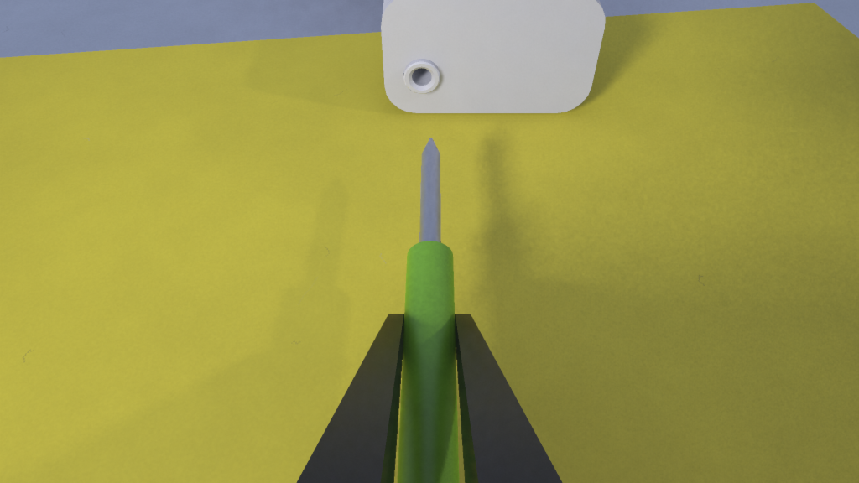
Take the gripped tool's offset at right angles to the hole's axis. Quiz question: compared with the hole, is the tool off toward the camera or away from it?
Toward it
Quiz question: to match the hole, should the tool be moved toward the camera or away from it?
Away from it
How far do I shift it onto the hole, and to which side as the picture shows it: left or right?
2.7 mm to the left
